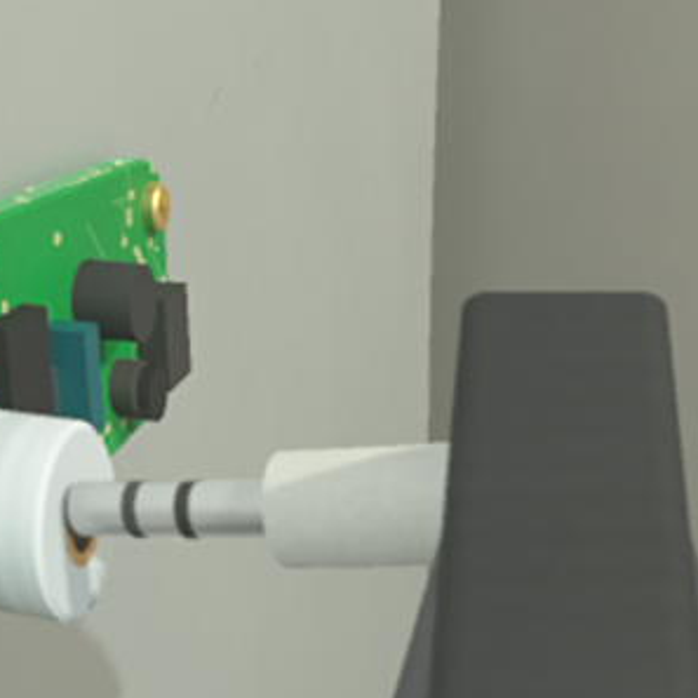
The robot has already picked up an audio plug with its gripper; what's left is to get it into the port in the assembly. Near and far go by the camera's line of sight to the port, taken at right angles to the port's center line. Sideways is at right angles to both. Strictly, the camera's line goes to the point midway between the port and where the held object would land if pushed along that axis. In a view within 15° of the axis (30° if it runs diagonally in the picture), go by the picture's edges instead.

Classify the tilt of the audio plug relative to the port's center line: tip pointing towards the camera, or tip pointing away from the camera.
Away

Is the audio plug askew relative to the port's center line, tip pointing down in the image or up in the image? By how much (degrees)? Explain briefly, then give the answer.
Tip at [75, 507]
20 mm back along its center line: [386, 506]
If it were straight, that would be at [399, 537]
The difference has a component of 29.0 px up in the image
At about 17.0 px/mm, that's 29.0 / 17.0 = 1.7 mm
Its rear end leans asin(1.7 / 20) = 5° that way, so its tip points down in the image
Final answer: 5° down

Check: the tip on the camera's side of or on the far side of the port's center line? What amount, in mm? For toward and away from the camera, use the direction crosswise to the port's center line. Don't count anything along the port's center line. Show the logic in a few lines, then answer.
Tip at [75, 507], port at [82, 523]
Gap along the axis ≈ 0.4 mm
Pushed straight in, it lands at [69, 506]
Its miss has a component of 13.3 px towards the camera
Scale that way ≈ 6.1 px/mm
Offset = 13.3 / 6.1 = 2.2 mm
Final answer: 2.2 mm to the camera's side

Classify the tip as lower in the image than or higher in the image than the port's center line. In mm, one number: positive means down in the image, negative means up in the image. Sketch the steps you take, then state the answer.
Tip at [75, 507], port at [82, 523]
Gap along the axis ≈ 0.4 mm
Pushed straight in, it lands at [69, 506]
Its miss has a component of 14.7 px up in the image
Scale that way ≈ 15.63 px/mm
Offset = 14.7 / 15.63 = 0.9 mm
Final answer: -0.9

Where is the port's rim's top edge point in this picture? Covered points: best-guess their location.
[84, 492]

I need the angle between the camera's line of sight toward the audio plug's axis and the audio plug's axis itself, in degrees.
58

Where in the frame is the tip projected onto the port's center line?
[87, 524]
